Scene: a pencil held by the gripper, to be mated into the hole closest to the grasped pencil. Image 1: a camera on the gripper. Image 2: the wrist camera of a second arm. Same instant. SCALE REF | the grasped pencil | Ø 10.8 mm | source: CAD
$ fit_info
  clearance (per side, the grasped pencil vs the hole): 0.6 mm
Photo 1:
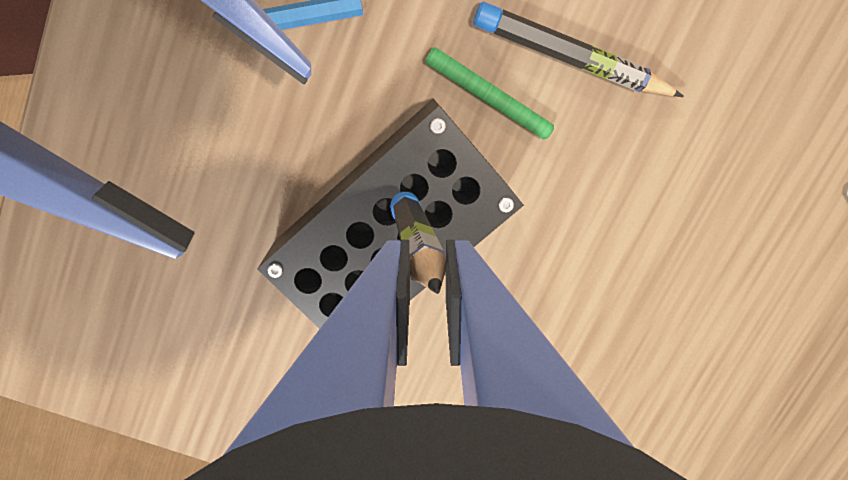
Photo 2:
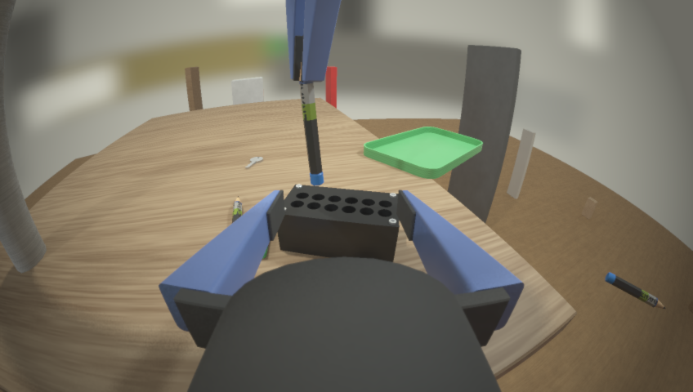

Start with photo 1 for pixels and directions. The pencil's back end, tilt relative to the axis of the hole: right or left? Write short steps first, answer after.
Leading end at (404, 205)
50 mm back along its center line: (416, 236)
If it were straight, that would be at (407, 246)
The difference has a component of 9.6 px right
At about 3.34 px/mm, that's 9.6 / 3.34 = 2.9 mm
Its back end leans asin(2.9 / 50) = 3° that way, so its leading end points left
Final answer: right

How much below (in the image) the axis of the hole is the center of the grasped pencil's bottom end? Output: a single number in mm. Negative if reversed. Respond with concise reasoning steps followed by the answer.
Leading end at (404, 205), hole at (414, 187)
Gap along the axis ≈ 22.5 mm
Pushed straight in, it lands at (404, 192)
Its miss has a component of 4.1 px down in the image
Scale that way ≈ 2.39 px/mm
Offset = 4.1 / 2.39 = 1.7 mm
Final answer: 1.7

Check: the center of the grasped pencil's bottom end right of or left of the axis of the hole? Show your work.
Leading end at (404, 205), hole at (414, 187)
Gap along the axis ≈ 22.5 mm
Pushed straight in, it lands at (404, 192)
Its miss has a component of 10.2 px left
Scale that way ≈ 2.44 px/mm
Offset = 10.2 / 2.44 = 4.2 mm
Final answer: left

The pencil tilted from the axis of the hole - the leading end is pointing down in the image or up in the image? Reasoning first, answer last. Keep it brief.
Leading end at (404, 205)
50 mm back along its center line: (416, 236)
If it were straight, that would be at (407, 246)
The difference has a component of 9.4 px up in the image
At about 3.19 px/mm, that's 9.4 / 3.19 = 2.9 mm
Its back end leans asin(2.9 / 50) = 3° that way, so its leading end points down in the image
Final answer: down
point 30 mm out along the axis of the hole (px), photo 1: (416, 205)
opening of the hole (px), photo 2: (313, 205)
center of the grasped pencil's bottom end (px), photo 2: (317, 183)
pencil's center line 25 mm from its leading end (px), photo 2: (313, 154)
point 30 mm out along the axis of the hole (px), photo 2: (312, 173)
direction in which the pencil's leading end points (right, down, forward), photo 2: [0.07, 0.88, 0.46]
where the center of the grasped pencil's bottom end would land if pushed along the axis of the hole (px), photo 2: (318, 207)

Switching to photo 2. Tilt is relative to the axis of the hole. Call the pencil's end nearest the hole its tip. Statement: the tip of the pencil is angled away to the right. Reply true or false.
true

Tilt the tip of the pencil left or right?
Left
